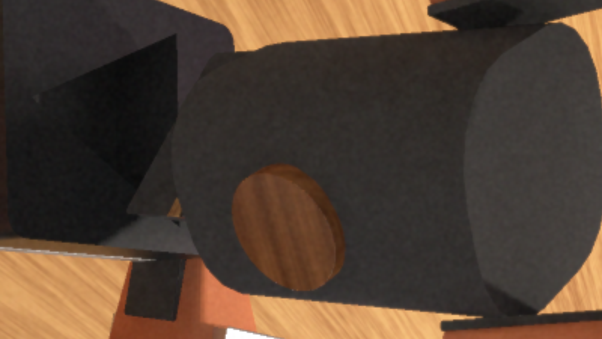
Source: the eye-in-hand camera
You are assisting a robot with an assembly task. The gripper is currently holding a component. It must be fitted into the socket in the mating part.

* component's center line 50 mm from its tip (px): (473, 171)

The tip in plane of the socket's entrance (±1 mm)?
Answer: no

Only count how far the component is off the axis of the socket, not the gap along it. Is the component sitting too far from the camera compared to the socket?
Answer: Yes

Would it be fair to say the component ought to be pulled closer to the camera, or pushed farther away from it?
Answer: pulled
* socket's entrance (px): (134, 120)

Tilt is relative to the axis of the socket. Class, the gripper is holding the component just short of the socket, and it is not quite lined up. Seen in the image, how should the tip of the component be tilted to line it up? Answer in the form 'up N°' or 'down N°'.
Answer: down 5°

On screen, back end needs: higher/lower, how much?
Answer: Higher, 5°

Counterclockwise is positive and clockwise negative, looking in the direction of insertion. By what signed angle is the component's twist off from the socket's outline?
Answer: +29°
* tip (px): (202, 168)
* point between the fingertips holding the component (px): (460, 175)
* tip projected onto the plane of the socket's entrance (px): (174, 171)
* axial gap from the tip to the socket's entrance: 6.3 mm
